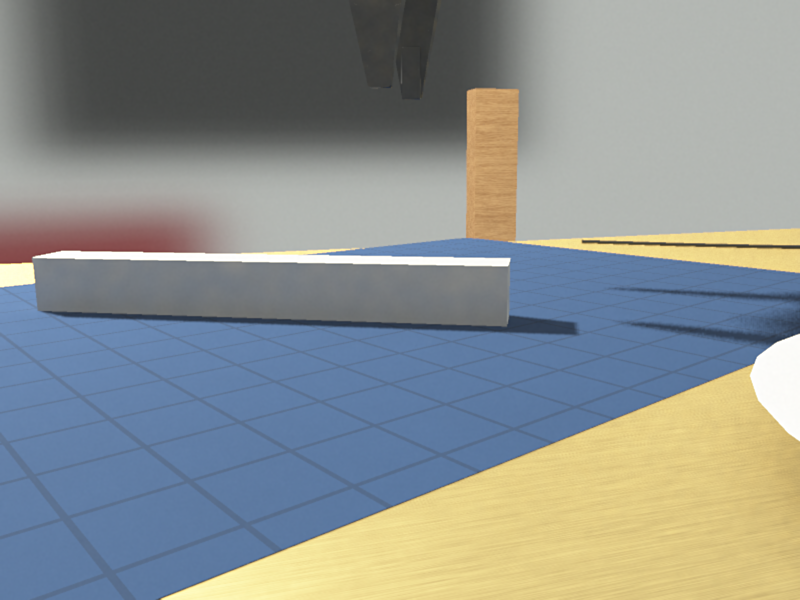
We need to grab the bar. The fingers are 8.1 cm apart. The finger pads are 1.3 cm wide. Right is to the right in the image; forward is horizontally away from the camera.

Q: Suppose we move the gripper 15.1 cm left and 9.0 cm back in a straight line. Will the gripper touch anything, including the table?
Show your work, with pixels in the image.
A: Path of the gripper's tip: (397, 94) to (88, 81)
Height above the table: 11.8 cm to 11.8 cm
Nothing is in the way.
Answer: No
